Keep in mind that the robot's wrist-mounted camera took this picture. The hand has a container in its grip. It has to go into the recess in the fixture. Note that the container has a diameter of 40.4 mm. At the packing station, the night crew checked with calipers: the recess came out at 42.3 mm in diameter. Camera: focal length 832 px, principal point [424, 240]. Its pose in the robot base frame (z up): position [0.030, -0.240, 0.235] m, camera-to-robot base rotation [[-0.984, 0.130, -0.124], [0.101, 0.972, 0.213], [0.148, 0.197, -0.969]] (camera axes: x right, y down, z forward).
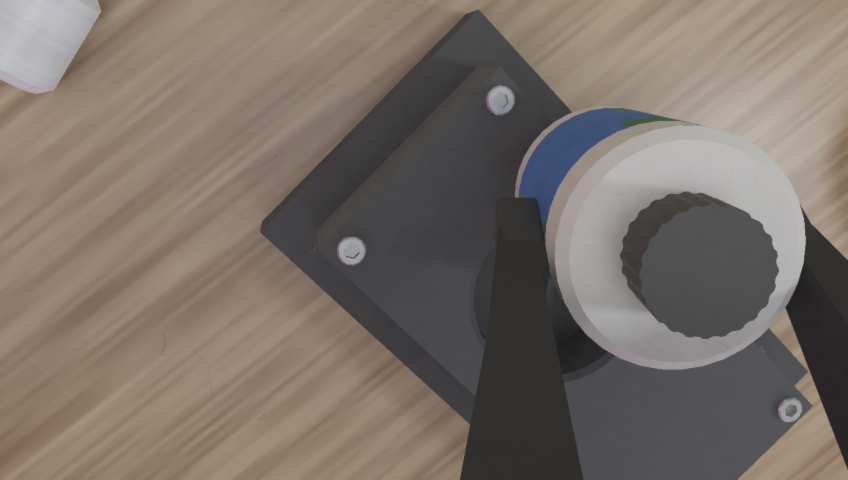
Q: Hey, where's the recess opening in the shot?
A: [557, 297]

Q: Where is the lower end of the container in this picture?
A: [600, 192]

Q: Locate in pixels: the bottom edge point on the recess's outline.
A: [554, 377]

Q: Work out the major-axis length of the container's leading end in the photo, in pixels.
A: 157

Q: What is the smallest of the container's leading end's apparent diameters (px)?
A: 149

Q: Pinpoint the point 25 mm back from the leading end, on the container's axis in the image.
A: [625, 211]

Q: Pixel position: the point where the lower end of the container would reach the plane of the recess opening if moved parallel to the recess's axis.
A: [587, 187]

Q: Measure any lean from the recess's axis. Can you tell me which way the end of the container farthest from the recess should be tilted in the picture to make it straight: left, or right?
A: Right

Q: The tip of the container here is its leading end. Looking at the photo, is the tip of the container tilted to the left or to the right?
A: To the right.

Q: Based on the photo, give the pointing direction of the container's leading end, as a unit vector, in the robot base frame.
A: [-0.15, 0.01, -0.99]

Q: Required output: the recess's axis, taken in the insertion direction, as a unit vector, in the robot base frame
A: [0.00, 0.00, -1.00]

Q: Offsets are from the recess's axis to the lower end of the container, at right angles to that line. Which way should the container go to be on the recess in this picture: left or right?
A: left

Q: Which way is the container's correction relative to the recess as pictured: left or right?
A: Left

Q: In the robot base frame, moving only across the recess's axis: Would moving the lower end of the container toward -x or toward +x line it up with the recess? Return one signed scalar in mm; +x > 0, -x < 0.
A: 9.5

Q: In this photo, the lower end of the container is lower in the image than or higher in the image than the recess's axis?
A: Higher

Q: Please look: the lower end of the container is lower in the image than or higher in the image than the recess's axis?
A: Higher

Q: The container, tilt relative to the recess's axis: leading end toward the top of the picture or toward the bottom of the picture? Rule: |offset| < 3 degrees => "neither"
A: neither

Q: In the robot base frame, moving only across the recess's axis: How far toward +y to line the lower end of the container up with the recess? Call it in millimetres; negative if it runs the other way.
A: 26.8

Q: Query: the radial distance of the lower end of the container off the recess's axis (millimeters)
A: 28.4
